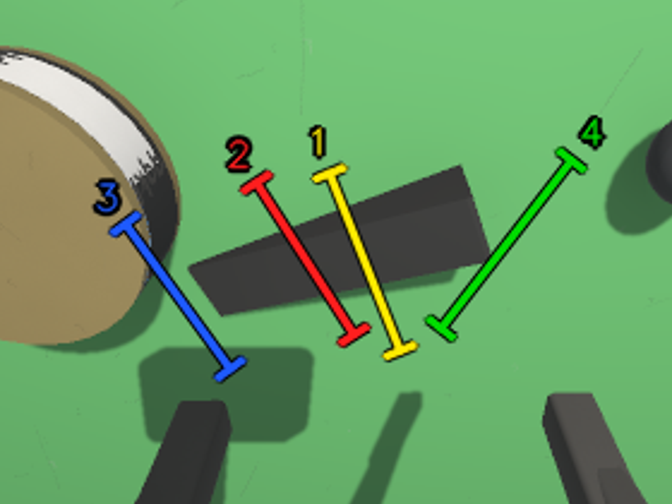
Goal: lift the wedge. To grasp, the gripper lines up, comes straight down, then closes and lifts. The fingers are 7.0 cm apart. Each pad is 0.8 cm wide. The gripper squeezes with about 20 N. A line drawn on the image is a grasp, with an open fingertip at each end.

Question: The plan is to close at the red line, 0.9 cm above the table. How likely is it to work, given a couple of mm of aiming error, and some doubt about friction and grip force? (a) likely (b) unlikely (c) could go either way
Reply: a
